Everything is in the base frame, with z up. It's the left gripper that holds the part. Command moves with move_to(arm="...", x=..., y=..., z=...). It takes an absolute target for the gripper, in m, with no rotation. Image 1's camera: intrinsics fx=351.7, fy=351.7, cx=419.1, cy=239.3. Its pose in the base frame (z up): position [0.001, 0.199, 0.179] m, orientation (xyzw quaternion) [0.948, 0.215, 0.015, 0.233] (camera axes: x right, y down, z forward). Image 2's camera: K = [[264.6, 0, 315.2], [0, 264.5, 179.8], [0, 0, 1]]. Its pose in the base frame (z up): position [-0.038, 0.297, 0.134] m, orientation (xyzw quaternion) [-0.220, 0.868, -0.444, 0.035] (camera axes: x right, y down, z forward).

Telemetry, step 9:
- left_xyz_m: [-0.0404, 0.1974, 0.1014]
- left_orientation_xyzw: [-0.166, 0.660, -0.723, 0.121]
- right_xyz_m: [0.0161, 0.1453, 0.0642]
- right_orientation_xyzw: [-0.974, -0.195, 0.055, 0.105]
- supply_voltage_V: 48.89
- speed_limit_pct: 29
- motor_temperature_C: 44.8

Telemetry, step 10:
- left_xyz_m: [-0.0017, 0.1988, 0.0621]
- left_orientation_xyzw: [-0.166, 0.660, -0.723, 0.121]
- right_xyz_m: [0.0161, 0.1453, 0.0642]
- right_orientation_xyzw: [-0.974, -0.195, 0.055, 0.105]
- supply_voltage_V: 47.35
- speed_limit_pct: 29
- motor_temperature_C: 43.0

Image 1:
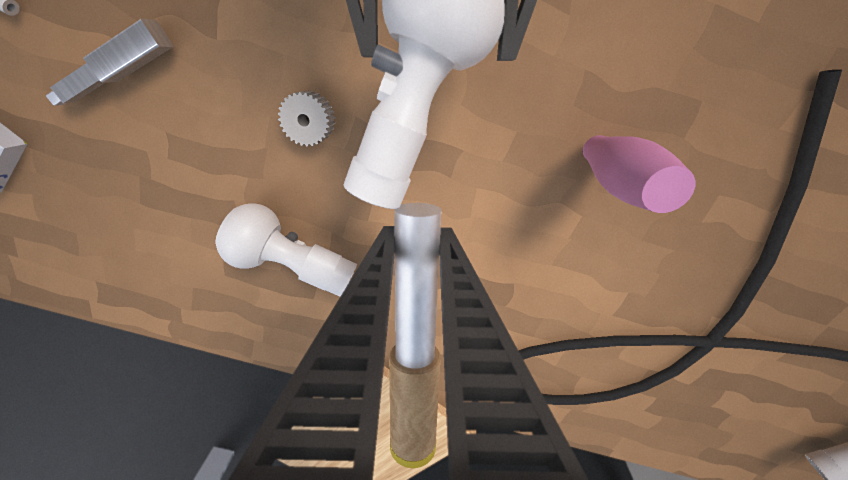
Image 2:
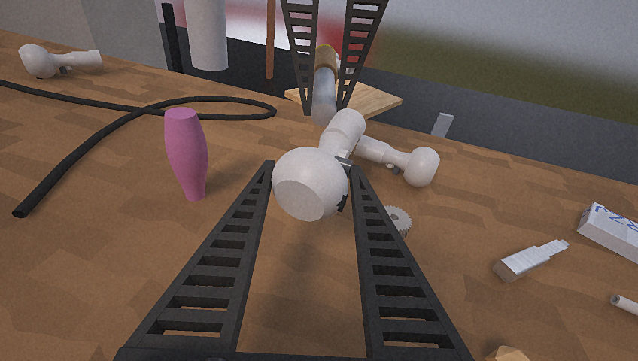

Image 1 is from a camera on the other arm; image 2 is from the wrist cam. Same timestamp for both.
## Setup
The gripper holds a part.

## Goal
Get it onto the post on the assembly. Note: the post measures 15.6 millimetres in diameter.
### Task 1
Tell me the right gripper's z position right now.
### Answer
0.0642
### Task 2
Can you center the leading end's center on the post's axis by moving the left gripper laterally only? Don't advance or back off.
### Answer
move_to(arm="left", x=0.0126, y=0.2051, z=0.0633)
